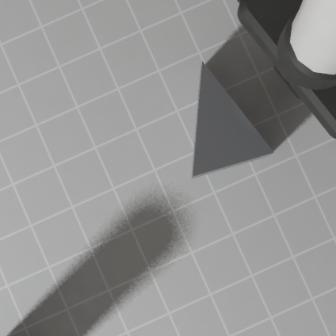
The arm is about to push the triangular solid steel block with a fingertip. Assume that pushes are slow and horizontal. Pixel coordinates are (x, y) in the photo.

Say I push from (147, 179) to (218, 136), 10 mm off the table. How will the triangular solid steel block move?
It slides, and turns counterclockwise by about 40° (seen from above).
